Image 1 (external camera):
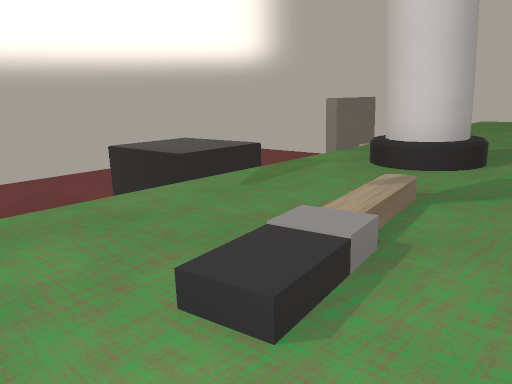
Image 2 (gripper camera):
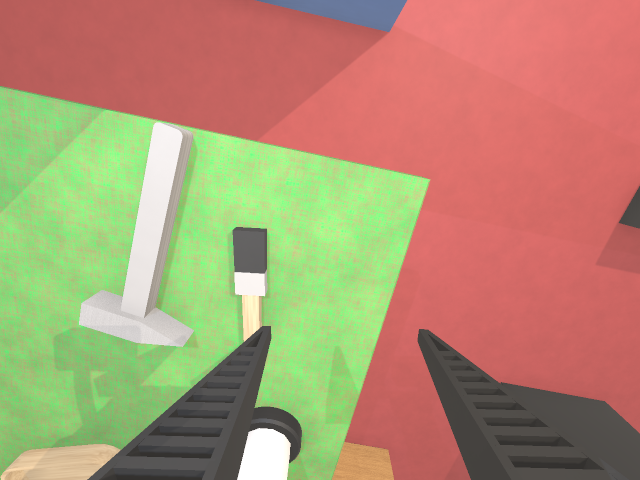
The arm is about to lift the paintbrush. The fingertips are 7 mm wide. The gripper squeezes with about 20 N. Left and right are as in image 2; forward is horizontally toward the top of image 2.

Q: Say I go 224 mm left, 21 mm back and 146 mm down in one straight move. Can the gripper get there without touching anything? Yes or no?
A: No
